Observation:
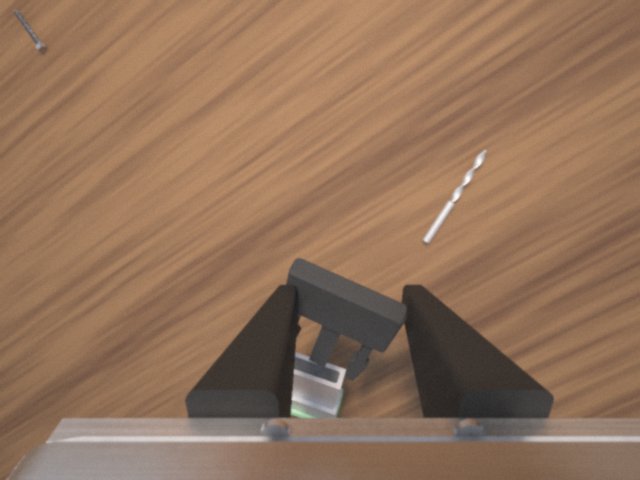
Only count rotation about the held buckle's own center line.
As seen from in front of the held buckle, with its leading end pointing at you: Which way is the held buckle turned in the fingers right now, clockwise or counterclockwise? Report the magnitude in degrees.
Counterclockwise, 22 degrees
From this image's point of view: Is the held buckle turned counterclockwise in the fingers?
No
